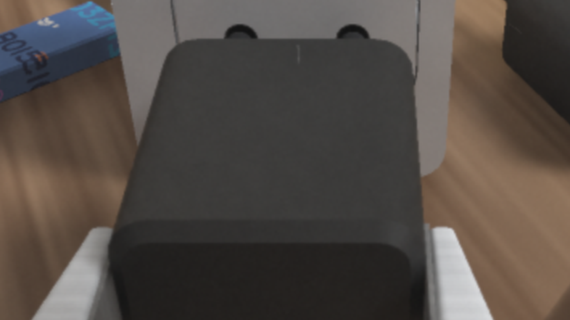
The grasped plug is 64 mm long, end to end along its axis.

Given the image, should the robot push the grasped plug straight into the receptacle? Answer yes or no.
Yes. It's lined up and straight, so guide it straight in.

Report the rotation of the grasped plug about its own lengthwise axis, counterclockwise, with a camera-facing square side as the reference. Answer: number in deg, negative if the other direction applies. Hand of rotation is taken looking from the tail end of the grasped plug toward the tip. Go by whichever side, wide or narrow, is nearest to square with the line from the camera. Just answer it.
8

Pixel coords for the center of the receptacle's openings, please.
(297, 39)

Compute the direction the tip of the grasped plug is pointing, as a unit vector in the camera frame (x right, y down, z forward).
[0.00, -0.66, 0.75]

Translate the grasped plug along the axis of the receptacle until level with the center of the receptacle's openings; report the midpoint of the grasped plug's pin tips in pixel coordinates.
(297, 38)

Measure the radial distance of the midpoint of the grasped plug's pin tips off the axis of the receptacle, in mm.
0.3 mm
